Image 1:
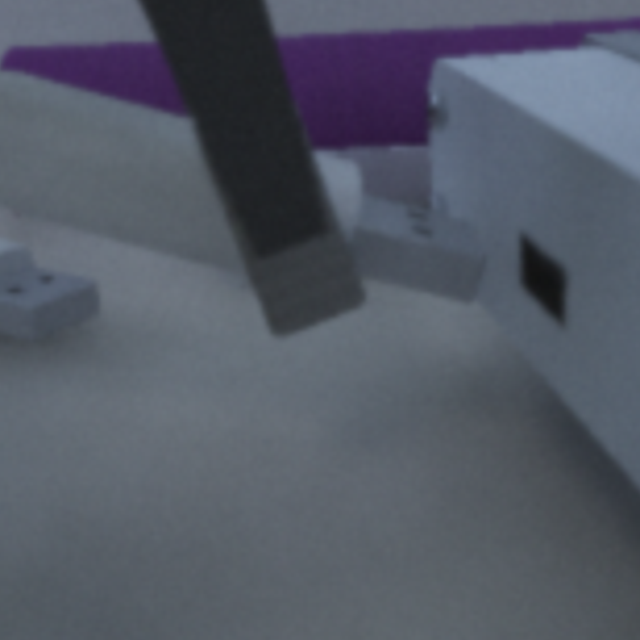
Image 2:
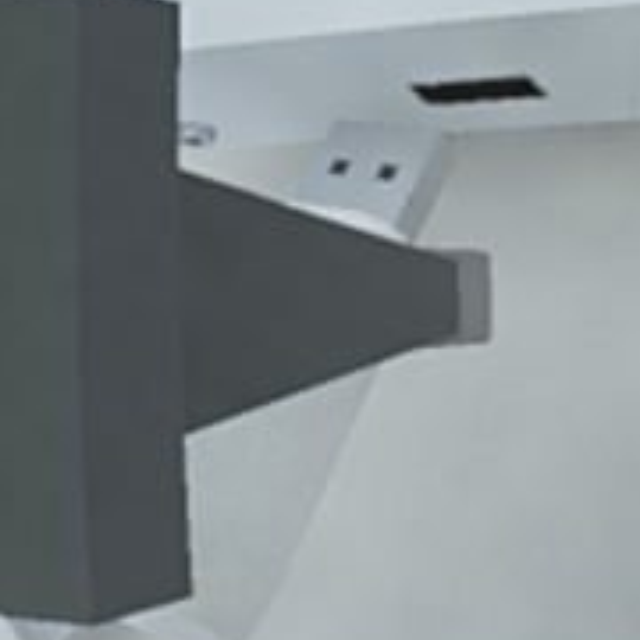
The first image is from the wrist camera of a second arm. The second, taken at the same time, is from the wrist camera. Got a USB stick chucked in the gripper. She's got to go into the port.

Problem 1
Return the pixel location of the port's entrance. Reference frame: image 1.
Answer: [543, 279]

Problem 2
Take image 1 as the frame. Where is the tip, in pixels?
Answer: [472, 261]

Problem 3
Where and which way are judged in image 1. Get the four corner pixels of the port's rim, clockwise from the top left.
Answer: [521, 233], [566, 273], [565, 328], [521, 284]

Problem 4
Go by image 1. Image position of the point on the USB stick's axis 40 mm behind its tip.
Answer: [47, 149]

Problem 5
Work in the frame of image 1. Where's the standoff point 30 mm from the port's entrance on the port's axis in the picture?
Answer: [194, 310]

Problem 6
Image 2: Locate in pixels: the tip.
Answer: [396, 137]

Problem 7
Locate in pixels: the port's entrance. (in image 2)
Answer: [477, 90]

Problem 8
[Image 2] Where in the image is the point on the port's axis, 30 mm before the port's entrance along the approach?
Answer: [438, 405]

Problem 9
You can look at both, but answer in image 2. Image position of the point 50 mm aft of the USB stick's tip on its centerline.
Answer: [165, 613]

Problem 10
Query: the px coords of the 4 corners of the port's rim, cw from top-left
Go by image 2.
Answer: [407, 84], [527, 74], [547, 96], [429, 105]

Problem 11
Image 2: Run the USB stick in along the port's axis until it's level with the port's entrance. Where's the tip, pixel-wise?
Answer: [402, 98]

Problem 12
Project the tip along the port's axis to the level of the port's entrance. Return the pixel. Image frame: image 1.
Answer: [515, 257]

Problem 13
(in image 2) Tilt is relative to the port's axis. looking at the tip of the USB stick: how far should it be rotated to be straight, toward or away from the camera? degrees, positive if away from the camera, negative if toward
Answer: -11°

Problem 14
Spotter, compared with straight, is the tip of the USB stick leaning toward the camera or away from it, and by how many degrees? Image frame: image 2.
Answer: Away from the camera, 11°

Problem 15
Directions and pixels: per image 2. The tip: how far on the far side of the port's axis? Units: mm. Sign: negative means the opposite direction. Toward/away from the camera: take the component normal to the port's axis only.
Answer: +4

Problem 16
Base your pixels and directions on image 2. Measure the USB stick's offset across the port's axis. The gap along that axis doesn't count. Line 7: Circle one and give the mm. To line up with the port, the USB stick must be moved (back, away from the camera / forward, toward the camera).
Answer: Forward, toward the camera, 4 mm

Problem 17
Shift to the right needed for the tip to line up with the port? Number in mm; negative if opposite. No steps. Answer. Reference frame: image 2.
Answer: +7

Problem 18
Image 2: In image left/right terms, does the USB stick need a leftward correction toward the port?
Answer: No

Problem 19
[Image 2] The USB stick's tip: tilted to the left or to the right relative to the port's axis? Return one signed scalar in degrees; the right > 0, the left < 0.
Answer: +16

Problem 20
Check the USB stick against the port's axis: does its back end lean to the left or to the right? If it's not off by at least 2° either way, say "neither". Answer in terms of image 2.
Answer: left

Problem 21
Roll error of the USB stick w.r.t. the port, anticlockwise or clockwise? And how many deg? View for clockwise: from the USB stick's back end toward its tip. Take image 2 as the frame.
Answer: clockwise, 1°

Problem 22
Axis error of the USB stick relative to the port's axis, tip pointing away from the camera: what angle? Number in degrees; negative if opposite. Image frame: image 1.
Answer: -3
